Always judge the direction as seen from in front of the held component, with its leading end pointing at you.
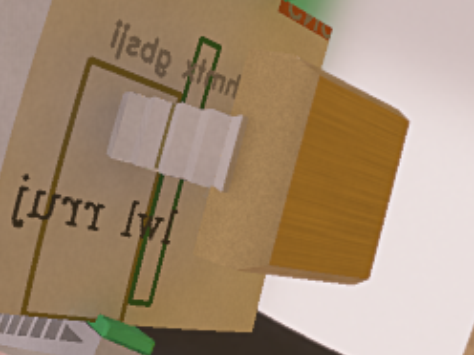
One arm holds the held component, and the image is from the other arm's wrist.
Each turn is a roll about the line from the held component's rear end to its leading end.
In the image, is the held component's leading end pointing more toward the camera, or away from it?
Toward
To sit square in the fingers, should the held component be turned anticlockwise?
No
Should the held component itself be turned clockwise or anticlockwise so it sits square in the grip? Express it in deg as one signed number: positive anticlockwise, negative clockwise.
-12
